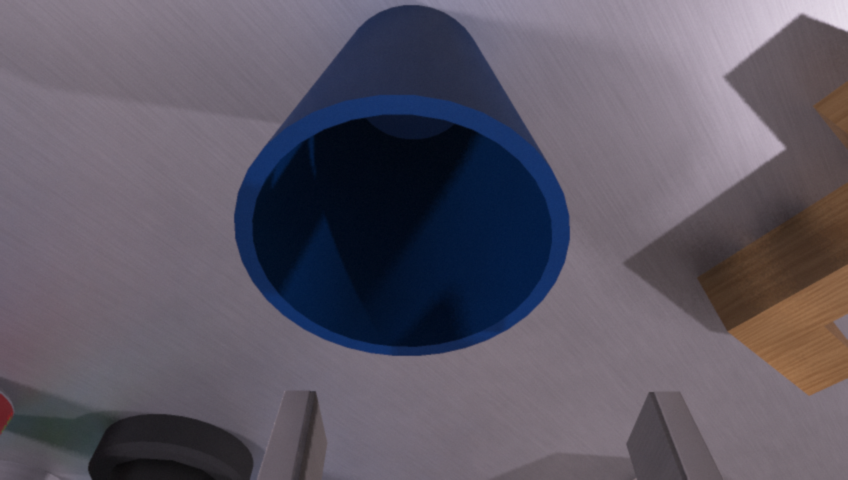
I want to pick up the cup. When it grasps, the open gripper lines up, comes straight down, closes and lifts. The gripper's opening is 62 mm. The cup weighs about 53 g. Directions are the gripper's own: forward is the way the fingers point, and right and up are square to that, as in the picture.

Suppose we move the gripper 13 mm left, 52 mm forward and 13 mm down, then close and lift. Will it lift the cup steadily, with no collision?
No

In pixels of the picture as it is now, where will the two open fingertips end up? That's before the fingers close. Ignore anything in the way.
[311, 283] and [525, 283]

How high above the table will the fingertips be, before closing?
59 mm
